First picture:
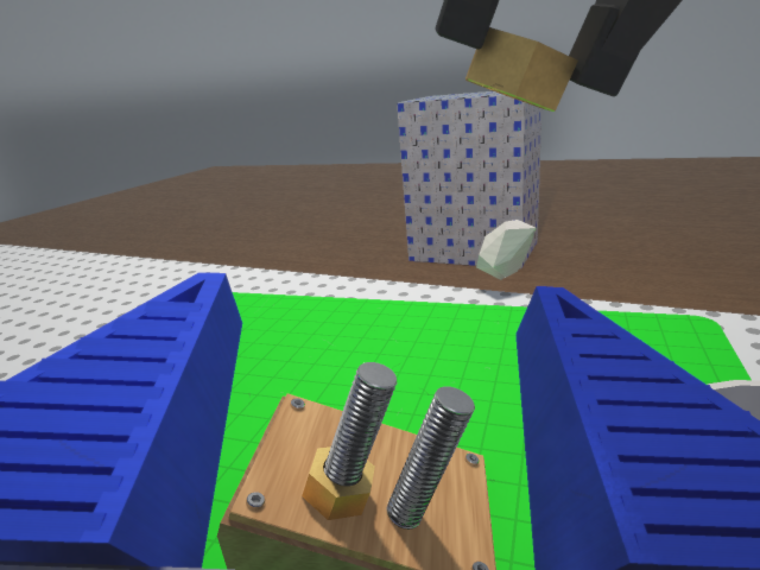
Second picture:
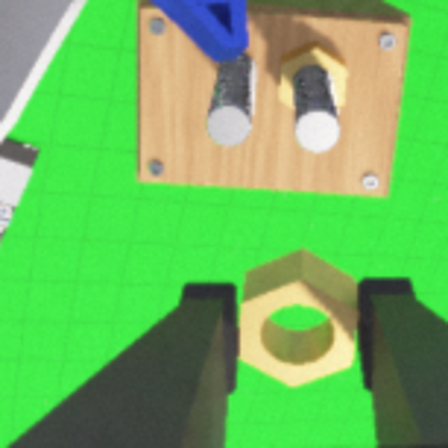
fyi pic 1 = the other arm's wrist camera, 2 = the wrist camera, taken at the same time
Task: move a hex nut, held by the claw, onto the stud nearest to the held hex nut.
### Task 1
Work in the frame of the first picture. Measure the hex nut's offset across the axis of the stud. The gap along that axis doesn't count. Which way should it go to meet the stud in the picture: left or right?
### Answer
Left
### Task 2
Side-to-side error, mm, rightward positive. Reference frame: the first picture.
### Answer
5.9 mm
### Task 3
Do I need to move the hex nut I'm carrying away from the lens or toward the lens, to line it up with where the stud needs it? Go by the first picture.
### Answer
I need to move it toward the lens.
